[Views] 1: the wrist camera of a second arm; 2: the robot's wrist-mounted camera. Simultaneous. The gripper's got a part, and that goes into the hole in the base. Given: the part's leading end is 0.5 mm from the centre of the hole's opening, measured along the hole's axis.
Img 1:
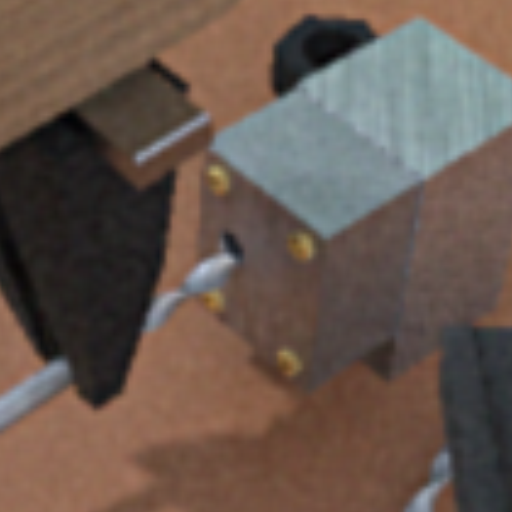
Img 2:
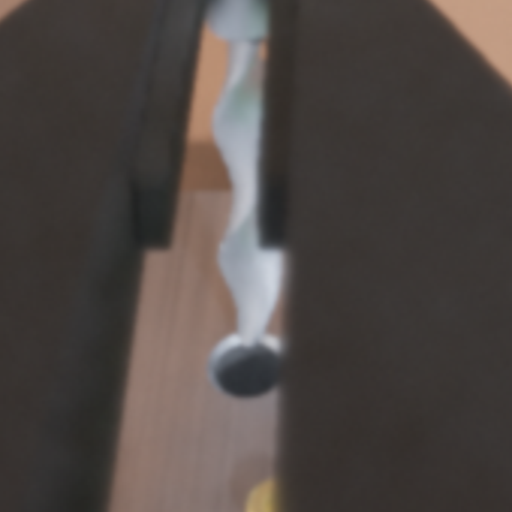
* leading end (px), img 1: (228, 264)
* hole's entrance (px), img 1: (231, 248)
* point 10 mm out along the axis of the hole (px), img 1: (192, 271)
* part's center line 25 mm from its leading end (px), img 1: (127, 331)
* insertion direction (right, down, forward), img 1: [0.72, -0.49, 0.50]
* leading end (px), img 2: (252, 324)
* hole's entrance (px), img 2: (248, 365)
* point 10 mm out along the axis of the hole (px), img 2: (238, 288)
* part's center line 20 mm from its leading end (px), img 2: (246, 147)
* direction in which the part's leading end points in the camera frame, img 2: [0.00, 0.88, 0.48]
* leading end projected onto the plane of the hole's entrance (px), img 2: (252, 328)
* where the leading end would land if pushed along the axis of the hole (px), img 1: (230, 263)

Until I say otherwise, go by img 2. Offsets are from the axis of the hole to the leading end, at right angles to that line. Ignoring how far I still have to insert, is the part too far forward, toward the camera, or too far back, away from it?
It's too far back.

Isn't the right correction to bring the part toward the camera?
Yes

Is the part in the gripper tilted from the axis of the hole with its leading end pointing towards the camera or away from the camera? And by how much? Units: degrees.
6.3° towards

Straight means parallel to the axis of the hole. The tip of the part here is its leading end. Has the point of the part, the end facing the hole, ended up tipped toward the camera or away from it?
Toward the camera

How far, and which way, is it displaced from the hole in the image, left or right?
0.8 mm right

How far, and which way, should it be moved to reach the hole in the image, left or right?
0.8 mm left

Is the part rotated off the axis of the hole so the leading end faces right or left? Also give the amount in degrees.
3.6° left

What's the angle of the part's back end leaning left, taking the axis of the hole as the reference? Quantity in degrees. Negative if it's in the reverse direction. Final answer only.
-3.6

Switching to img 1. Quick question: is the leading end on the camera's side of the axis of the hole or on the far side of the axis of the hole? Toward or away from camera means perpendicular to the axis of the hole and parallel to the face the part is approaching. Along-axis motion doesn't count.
far side
